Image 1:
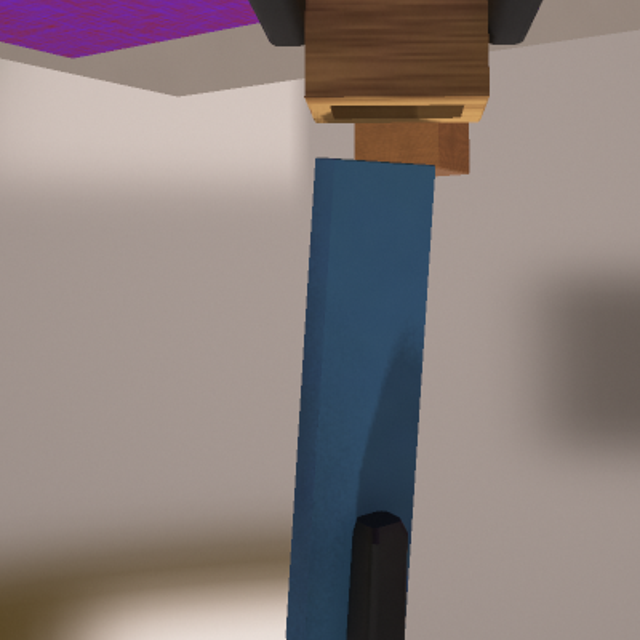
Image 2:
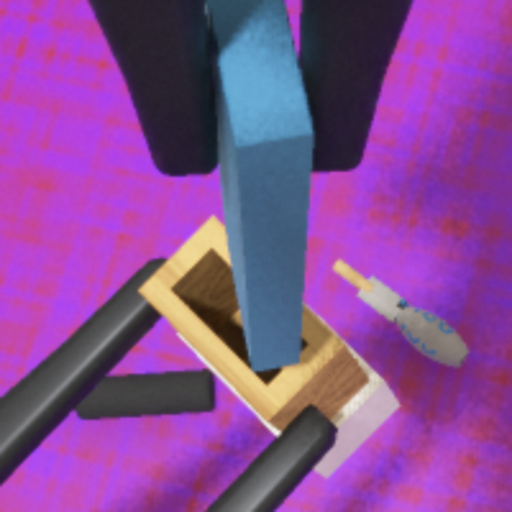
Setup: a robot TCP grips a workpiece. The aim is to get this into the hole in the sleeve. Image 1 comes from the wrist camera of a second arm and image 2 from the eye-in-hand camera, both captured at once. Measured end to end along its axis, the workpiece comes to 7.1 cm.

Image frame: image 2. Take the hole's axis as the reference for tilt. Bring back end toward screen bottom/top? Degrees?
Toward screen bottom, 4.1°
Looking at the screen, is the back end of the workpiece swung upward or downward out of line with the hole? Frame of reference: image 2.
upward
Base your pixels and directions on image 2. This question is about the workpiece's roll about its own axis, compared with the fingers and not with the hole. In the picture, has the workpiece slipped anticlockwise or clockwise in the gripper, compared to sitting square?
anticlockwise
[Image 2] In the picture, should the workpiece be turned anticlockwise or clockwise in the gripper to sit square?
clockwise
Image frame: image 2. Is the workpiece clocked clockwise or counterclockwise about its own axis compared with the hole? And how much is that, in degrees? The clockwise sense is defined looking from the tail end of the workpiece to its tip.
Clockwise, 32.5°
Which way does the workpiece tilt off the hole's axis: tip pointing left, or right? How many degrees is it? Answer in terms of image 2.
Left, 10.3°
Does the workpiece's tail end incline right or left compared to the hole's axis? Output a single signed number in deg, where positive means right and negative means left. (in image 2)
10.3
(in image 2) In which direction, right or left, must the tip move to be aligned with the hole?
Left
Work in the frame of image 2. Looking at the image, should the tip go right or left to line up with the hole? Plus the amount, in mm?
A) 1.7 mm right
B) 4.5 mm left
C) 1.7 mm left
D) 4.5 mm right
B
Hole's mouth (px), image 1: [397, 112]
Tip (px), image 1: [376, 161]
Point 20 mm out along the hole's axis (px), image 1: [398, 250]
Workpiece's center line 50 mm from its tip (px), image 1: [355, 496]
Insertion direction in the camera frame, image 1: [-0.01, -0.99, 0.15]
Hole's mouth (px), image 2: [239, 316]
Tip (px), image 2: [262, 304]
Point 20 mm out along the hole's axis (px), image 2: [204, 281]
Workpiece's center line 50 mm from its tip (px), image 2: [257, 146]
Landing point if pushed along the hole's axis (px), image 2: [272, 315]
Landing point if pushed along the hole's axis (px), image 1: [376, 117]
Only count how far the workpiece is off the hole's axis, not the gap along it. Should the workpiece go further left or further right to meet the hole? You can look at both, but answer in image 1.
right
